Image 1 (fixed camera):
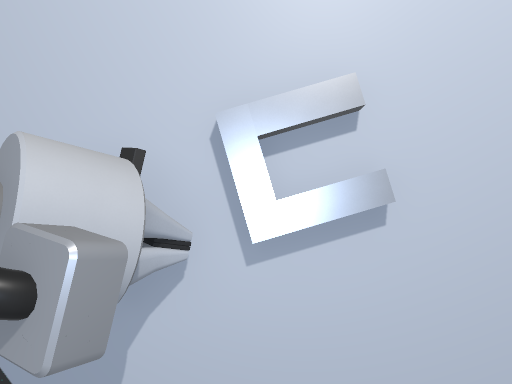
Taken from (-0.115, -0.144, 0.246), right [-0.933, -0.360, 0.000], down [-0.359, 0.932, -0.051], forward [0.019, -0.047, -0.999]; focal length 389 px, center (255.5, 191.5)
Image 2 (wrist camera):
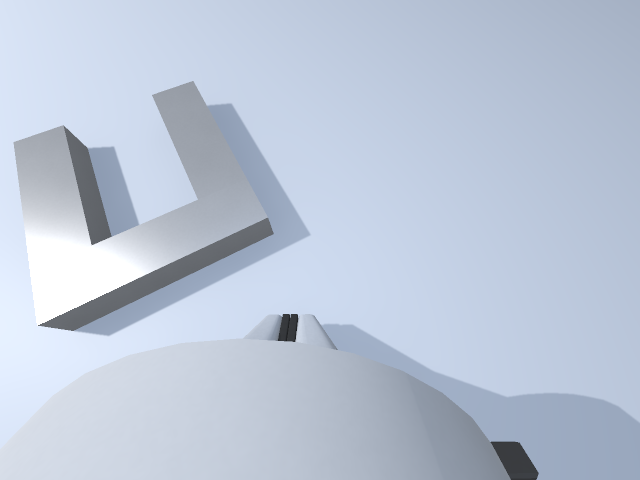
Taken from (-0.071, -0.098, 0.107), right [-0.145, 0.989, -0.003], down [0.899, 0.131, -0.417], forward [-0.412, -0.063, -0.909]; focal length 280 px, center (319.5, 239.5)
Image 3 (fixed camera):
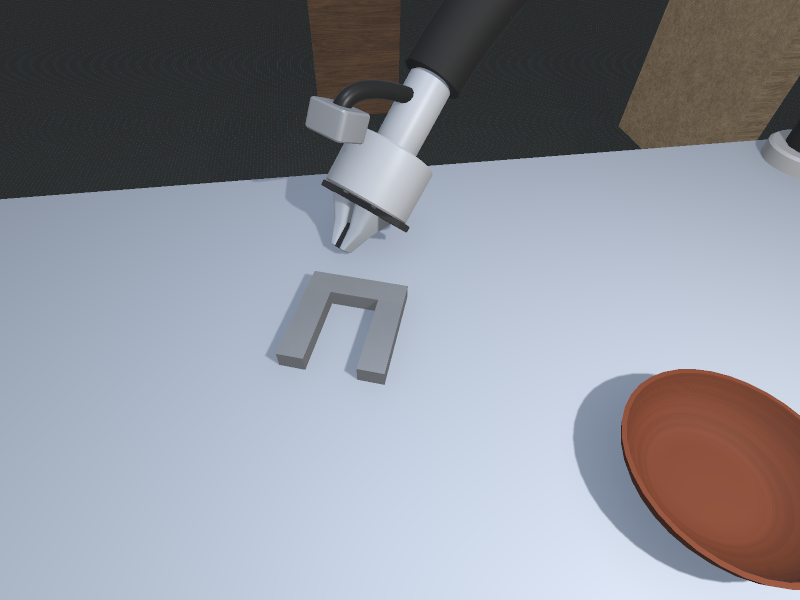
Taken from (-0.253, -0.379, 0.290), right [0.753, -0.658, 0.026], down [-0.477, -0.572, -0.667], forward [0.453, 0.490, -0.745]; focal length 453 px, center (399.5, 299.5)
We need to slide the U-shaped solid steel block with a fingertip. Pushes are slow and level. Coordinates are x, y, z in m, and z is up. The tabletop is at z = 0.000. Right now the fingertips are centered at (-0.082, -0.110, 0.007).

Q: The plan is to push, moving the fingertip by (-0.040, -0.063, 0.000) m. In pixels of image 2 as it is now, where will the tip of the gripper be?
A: (159, 208)

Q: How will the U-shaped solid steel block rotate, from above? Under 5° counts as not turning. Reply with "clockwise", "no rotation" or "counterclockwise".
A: no rotation

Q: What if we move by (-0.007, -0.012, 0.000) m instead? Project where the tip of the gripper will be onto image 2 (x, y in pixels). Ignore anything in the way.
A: (260, 304)
